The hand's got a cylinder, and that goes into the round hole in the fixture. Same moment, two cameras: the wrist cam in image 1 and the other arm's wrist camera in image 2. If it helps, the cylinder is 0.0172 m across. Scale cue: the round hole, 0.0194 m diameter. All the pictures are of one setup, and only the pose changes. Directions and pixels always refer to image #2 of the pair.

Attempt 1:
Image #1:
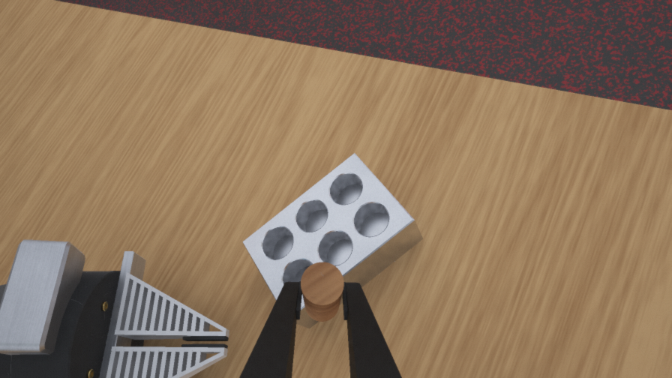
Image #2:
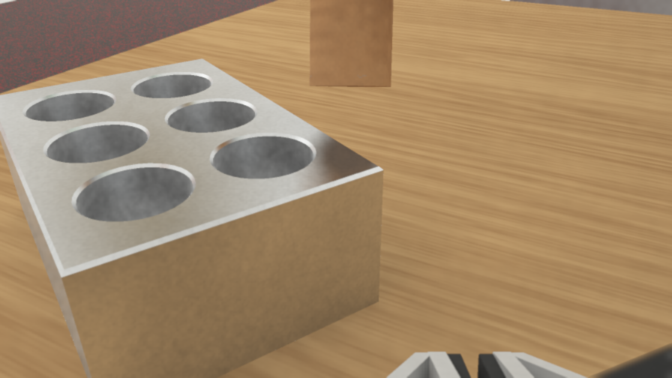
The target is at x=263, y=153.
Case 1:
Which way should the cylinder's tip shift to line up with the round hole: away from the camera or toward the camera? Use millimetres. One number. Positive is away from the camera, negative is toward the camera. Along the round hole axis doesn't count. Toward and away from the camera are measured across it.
-15.5

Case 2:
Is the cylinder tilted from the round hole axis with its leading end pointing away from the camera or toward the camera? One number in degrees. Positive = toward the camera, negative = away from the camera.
20
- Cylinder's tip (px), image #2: x=350, y=86

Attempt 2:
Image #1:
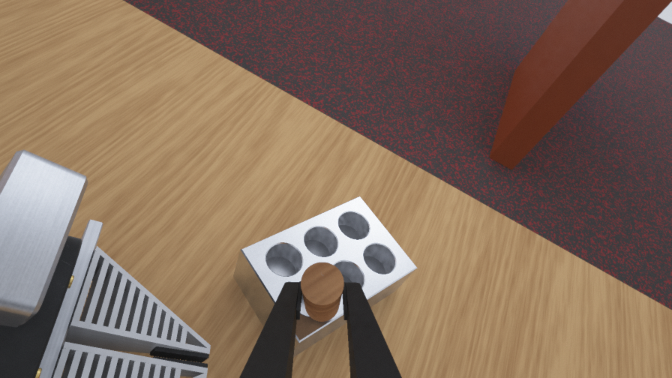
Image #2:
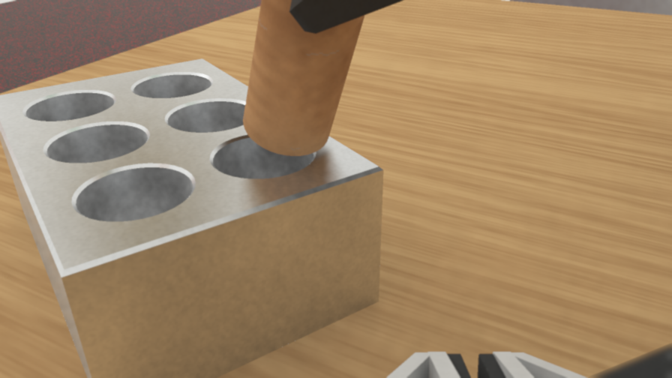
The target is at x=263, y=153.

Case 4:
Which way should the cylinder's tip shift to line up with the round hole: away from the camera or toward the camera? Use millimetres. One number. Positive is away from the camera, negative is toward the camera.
-4.3

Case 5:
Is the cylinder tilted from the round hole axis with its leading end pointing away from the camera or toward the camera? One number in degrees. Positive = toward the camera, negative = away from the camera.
-18
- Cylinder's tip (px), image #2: x=286, y=125

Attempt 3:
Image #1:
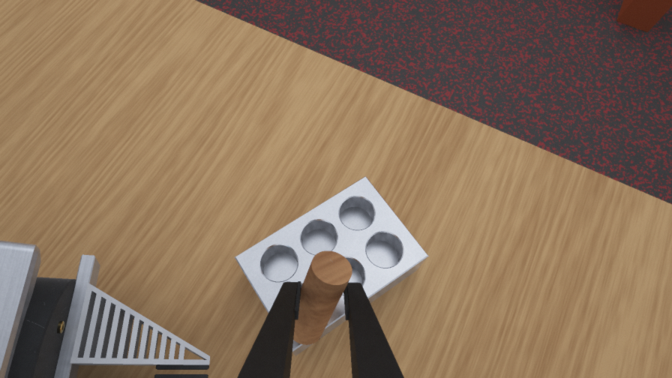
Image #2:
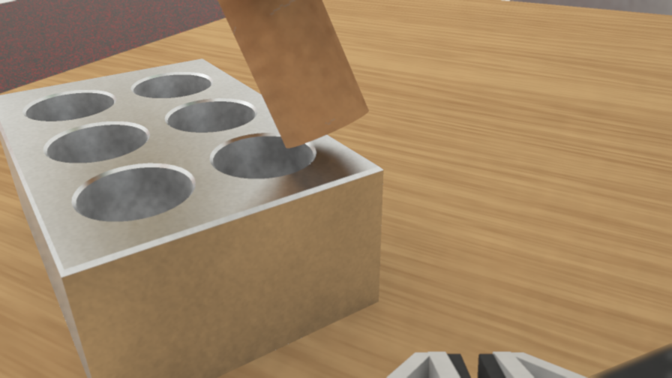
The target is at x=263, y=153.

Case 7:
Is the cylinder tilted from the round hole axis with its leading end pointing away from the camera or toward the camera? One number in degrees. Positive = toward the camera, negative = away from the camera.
18
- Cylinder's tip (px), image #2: x=327, y=128

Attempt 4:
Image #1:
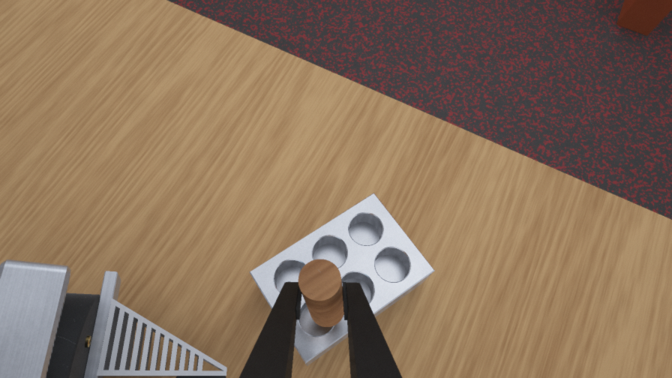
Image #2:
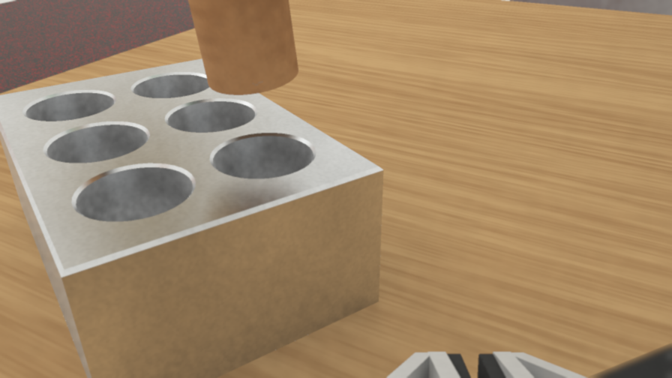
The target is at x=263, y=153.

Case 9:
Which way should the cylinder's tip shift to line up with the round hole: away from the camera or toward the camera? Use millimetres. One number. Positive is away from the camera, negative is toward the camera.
-5.2

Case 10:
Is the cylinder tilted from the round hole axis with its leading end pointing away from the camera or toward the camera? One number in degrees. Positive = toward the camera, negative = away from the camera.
-4
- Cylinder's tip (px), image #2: x=253, y=75

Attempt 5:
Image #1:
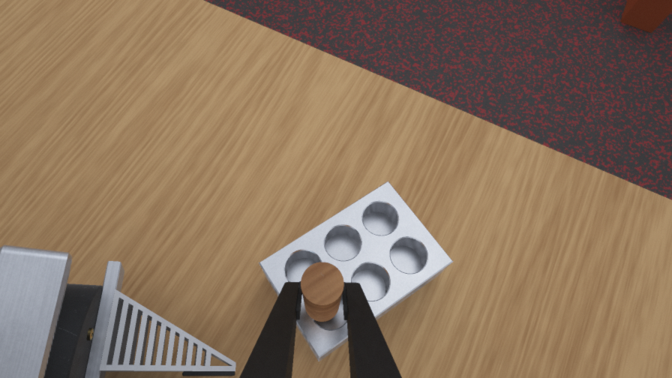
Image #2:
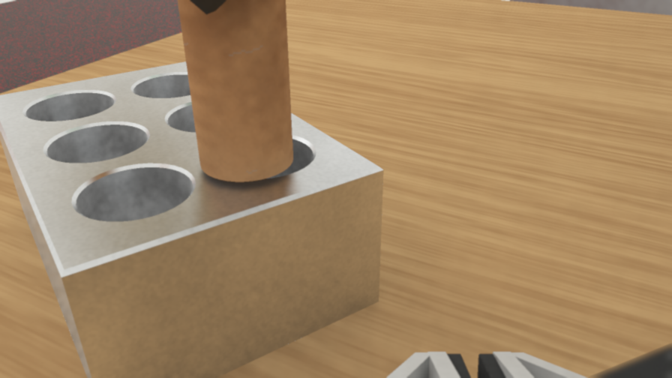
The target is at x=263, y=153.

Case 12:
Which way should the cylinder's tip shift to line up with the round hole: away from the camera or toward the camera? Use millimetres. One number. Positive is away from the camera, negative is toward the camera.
3.8

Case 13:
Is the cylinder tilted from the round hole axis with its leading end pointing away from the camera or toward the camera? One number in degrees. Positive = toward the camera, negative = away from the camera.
0
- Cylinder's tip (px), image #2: x=247, y=159
